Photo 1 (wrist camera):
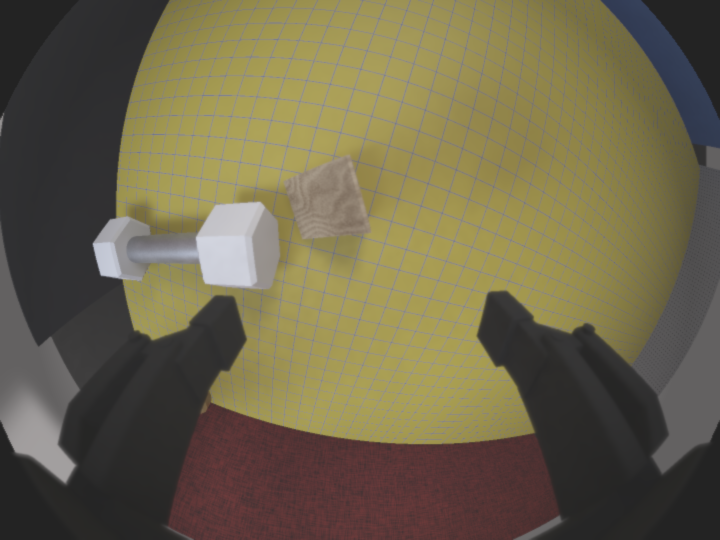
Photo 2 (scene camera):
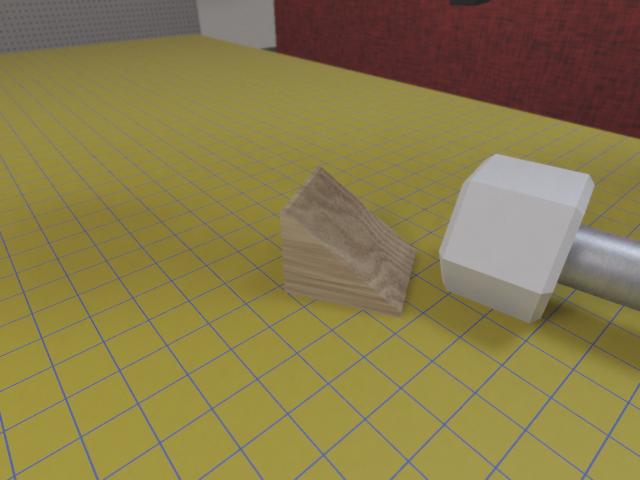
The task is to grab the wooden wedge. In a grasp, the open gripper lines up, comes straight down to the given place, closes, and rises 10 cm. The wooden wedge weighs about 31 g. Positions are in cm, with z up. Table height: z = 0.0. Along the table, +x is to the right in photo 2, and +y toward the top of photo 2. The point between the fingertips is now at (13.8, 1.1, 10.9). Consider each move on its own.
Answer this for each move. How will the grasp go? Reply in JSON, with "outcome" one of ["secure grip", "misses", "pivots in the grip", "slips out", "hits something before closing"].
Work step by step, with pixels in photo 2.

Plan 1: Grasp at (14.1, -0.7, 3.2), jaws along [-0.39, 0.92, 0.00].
Open fingertips: (317, 158) and (402, 240)
Their height above the table: 3.2 cm
Way in: clear.
The fingers overlap it by 0.7 cm from their tips.
They meet a corner or a slope.
That's too steep for friction to hold.
Answer: {"outcome": "slips out"}

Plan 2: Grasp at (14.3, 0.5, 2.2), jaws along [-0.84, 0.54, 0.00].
Open fingertips: (285, 178) and (437, 223)
Their height above the table: 2.2 cm
Way in: a finger hits the dumbbell at (477, 174).
Answer: {"outcome": "hits something before closing"}
